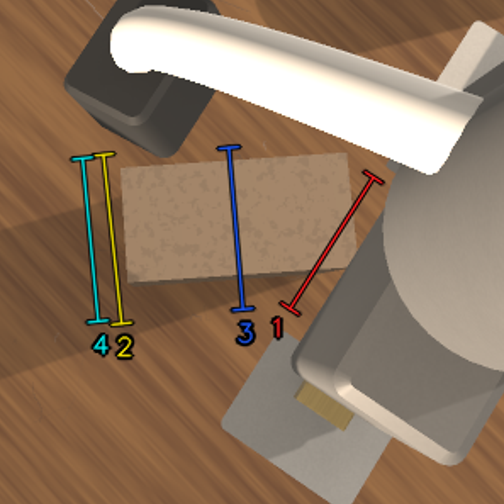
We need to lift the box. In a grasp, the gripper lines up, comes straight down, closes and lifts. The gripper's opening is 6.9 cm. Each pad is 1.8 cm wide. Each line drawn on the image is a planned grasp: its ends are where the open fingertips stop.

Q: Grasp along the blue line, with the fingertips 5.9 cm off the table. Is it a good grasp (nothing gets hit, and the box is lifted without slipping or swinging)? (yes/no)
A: yes
